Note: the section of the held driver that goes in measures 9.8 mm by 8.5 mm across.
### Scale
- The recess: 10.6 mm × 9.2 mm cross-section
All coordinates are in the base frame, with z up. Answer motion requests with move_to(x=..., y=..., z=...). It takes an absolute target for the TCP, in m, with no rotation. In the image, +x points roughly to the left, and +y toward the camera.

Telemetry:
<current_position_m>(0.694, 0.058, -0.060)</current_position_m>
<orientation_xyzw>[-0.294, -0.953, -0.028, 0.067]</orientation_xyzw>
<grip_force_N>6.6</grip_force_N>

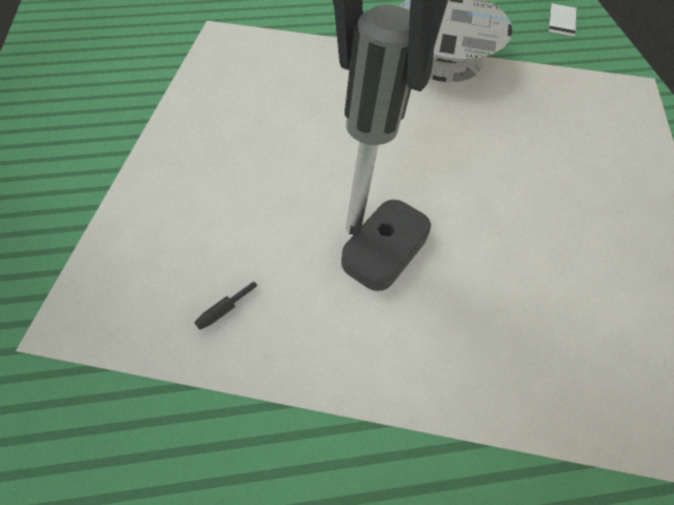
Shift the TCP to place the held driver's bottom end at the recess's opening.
move_to(x=0.673, y=0.055, z=-0.063)
